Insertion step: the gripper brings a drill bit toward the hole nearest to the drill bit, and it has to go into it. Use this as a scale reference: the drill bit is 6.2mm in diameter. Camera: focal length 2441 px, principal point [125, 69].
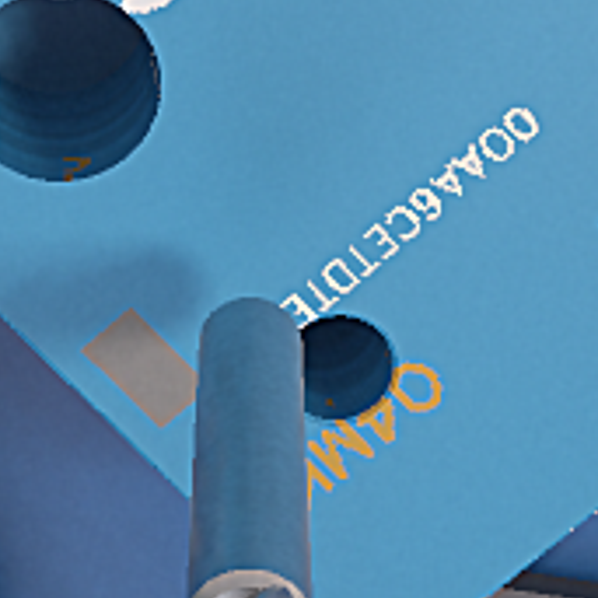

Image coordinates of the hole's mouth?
[337, 369]
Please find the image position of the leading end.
[250, 339]
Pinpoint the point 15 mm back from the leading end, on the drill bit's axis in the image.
[249, 458]
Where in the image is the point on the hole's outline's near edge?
[324, 319]
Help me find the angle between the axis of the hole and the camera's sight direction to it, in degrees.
26
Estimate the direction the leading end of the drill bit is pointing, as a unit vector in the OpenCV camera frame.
[0.05, -0.33, 0.94]
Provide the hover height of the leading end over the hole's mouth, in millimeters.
8.9
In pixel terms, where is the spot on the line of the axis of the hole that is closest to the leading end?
[355, 431]
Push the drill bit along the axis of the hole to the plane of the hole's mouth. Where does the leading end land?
[237, 282]
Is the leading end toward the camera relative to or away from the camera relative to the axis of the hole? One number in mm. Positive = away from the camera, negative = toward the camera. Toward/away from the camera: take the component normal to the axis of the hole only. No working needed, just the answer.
-7.7
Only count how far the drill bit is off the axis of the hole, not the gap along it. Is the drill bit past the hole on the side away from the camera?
No
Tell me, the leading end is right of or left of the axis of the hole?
Left
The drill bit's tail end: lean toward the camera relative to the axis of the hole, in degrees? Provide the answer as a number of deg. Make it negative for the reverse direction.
0
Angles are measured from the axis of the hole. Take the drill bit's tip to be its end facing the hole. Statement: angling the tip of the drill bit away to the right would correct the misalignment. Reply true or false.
false
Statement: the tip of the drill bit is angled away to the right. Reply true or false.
true
